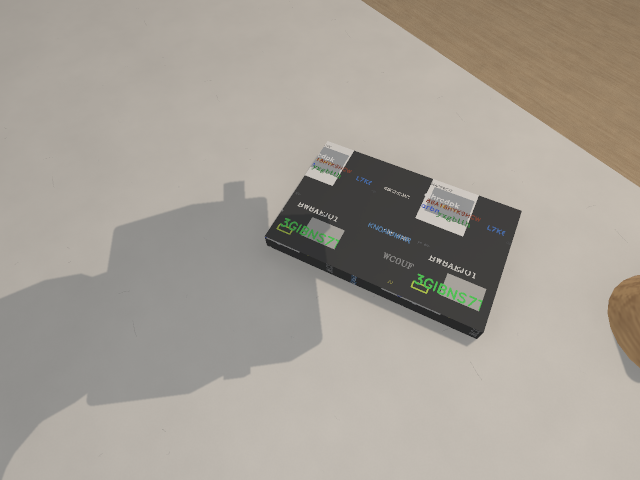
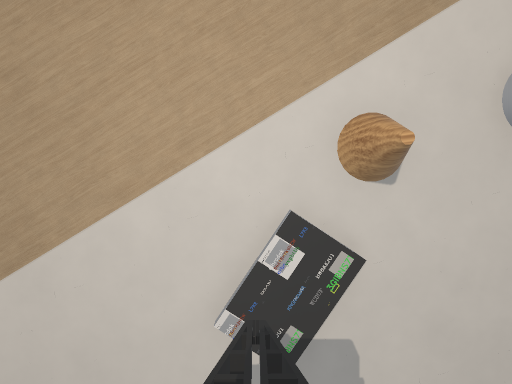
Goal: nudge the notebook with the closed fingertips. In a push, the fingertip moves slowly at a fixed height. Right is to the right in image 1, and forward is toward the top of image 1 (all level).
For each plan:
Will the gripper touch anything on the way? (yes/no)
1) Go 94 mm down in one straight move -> no
